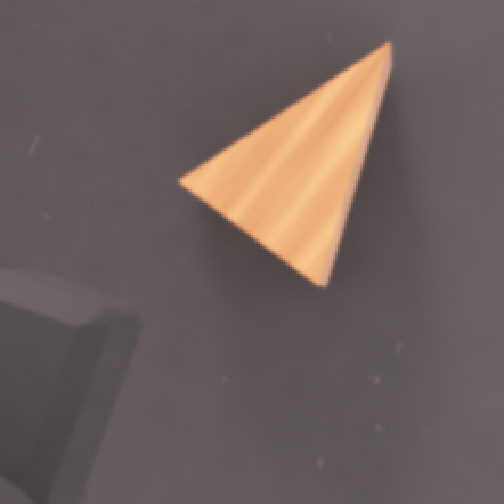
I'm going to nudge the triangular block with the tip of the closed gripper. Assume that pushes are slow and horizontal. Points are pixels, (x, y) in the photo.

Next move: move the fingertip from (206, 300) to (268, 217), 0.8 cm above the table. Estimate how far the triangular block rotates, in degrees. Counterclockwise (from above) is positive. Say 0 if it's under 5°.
0
